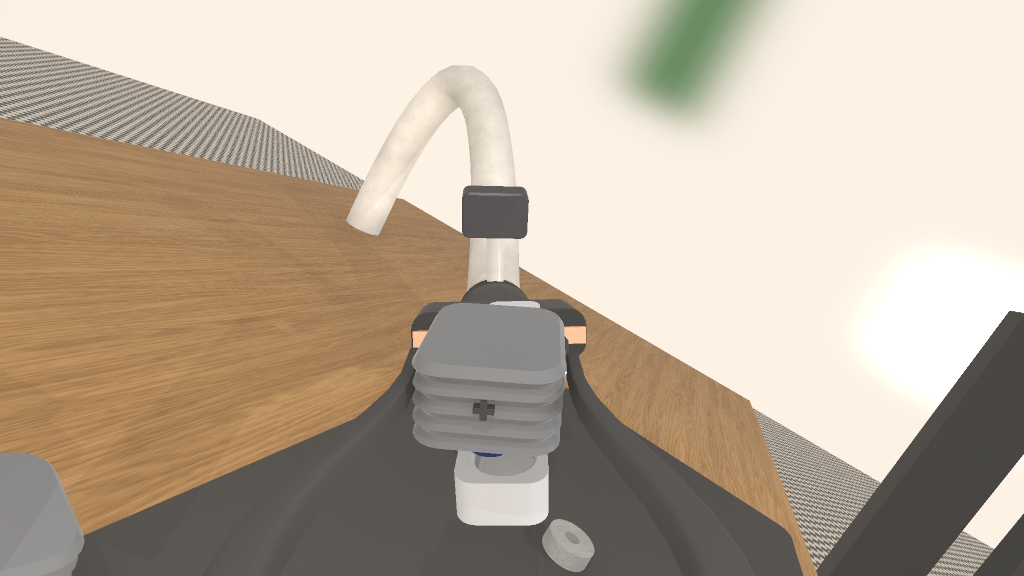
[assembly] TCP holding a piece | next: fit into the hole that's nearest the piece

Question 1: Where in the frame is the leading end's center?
(490, 436)

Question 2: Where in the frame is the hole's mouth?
(504, 444)

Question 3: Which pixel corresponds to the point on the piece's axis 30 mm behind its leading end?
(493, 357)

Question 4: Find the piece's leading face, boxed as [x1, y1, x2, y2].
[468, 417, 512, 457]

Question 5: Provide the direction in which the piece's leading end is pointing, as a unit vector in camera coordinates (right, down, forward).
[-0.04, 0.95, 0.32]

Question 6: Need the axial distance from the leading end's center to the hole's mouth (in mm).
5.3 mm

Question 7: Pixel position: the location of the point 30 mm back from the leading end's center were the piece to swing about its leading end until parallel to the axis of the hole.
(487, 356)

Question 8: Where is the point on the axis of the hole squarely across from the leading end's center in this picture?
(504, 431)

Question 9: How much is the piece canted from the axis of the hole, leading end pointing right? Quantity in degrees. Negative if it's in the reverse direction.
-4

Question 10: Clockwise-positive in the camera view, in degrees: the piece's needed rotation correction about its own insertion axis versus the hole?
-2°

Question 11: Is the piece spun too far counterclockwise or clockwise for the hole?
Clockwise

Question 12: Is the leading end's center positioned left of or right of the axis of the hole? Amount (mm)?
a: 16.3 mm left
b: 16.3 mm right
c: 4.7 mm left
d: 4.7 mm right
c

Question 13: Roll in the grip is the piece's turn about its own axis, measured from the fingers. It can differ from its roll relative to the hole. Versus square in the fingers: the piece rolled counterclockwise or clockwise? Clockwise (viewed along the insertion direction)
Clockwise

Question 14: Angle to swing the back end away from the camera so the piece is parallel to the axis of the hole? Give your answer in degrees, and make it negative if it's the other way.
1

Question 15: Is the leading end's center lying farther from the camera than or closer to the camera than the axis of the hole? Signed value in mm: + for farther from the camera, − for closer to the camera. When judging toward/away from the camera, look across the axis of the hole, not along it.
-2.6

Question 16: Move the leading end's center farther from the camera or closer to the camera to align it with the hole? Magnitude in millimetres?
Farther, 2.6 mm
